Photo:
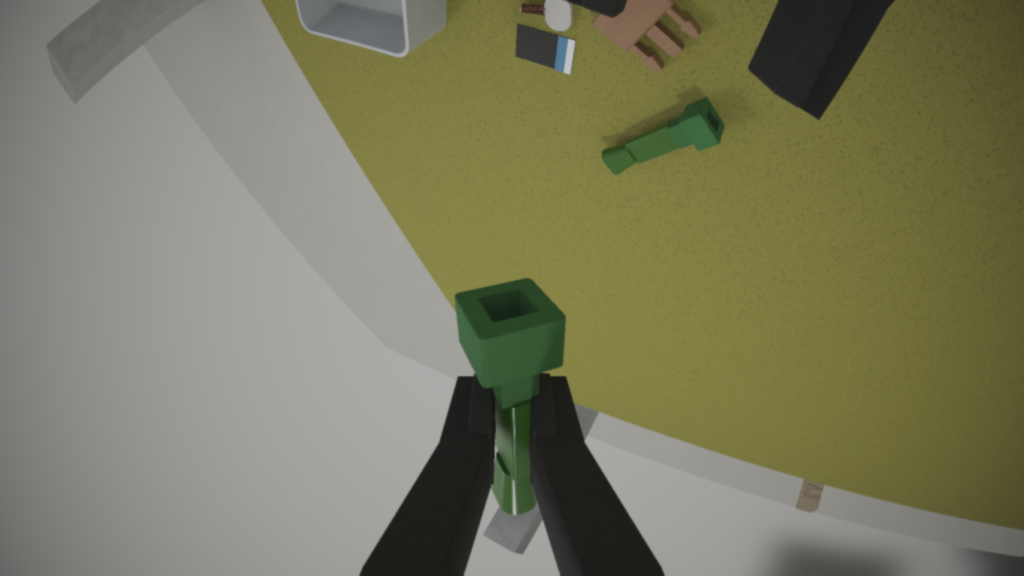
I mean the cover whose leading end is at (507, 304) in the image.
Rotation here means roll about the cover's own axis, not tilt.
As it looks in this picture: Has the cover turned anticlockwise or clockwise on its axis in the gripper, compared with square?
Anticlockwise
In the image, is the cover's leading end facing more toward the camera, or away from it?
Toward
